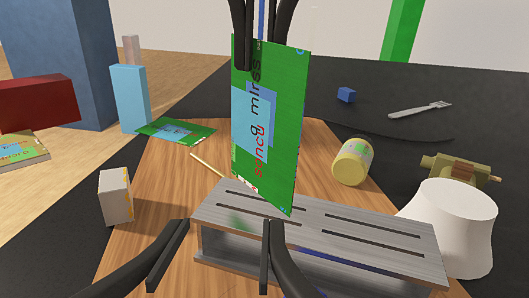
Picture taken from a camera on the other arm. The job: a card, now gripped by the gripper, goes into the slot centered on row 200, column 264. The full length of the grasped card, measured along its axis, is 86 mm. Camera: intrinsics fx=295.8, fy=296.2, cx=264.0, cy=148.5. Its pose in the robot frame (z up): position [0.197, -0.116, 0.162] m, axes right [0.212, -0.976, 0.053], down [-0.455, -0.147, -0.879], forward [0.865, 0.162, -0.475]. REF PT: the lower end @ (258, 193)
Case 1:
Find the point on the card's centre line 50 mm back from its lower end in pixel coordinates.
(262, 114)
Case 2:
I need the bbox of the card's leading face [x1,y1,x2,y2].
[232, 173, 289, 216]
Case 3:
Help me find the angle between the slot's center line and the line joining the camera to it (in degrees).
52 deg
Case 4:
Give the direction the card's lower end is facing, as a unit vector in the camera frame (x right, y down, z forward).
[-0.05, 0.88, 0.47]
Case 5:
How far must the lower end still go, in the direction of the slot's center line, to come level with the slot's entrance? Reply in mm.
16 mm
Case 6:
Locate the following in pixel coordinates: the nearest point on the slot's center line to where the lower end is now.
(265, 180)
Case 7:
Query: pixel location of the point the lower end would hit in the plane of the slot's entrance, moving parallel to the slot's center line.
(256, 214)
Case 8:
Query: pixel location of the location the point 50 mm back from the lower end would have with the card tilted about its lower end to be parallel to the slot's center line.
(262, 114)
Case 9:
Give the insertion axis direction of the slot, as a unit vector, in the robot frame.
[0.00, 0.00, -1.00]
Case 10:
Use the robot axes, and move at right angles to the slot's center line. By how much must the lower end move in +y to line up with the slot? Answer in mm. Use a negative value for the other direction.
-2
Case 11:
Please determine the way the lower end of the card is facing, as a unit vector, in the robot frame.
[0.00, 0.00, -1.00]
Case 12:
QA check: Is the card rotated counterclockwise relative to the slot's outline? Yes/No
No
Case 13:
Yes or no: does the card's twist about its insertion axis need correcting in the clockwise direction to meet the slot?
No
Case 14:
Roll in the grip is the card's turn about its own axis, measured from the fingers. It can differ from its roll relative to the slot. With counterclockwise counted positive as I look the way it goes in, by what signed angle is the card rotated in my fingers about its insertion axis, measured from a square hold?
-32°
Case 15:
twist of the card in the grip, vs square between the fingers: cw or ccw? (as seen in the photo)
cw
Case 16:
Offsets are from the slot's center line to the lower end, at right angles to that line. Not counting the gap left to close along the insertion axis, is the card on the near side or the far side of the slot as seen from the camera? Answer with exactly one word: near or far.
near
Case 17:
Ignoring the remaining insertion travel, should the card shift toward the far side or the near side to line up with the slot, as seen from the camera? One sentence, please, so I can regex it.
It should shift toward the far side.
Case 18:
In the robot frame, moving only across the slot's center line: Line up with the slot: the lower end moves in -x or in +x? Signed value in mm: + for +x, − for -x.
15
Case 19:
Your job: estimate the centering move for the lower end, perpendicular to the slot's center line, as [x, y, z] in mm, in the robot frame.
[14.7, -1.6, 0.0]
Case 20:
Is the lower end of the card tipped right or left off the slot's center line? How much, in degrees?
0 deg
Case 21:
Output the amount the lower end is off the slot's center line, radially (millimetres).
15 mm
